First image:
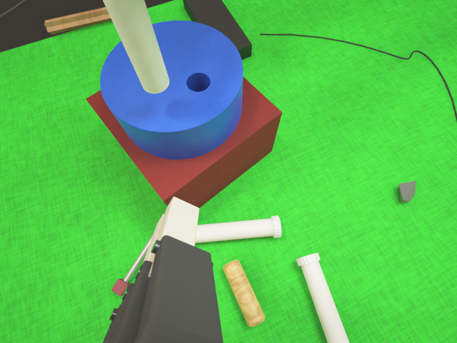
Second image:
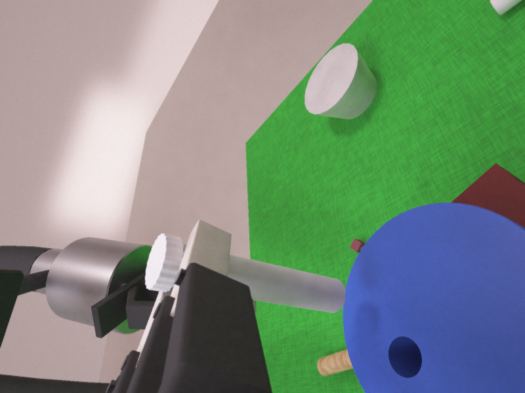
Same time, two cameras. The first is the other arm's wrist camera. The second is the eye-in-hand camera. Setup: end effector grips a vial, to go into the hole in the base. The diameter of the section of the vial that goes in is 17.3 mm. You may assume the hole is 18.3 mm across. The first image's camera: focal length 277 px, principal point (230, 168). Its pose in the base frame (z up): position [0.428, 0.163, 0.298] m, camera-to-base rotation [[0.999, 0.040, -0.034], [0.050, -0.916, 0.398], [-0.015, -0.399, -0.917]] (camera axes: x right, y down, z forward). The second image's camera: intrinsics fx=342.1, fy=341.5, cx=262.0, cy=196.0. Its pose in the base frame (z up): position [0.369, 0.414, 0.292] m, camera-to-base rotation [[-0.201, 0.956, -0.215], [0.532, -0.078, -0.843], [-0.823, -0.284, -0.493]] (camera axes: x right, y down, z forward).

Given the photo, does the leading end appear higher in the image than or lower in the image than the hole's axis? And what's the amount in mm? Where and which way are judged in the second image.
Higher, 23.9 mm
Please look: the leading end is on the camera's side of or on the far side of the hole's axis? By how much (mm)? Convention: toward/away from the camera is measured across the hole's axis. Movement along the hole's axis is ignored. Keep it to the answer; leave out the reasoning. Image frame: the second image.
Far side, 22.6 mm
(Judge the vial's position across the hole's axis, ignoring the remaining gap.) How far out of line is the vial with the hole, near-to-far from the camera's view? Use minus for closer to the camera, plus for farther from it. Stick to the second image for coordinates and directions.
+22.6 mm
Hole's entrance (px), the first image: (198, 82)
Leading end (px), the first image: (156, 83)
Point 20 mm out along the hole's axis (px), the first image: (194, 62)
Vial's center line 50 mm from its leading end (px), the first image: (128, 11)
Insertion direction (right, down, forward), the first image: [0.02, 0.40, 0.92]
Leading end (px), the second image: (334, 295)
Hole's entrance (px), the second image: (404, 356)
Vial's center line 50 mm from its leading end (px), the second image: (254, 280)
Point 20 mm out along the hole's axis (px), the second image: (377, 354)
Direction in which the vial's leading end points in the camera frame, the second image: [0.82, 0.28, 0.49]
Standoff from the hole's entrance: 26.8 mm
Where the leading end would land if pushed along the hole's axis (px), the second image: (368, 302)
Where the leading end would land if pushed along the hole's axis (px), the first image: (165, 108)
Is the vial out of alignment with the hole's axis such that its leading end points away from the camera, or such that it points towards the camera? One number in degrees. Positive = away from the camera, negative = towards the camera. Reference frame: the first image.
0
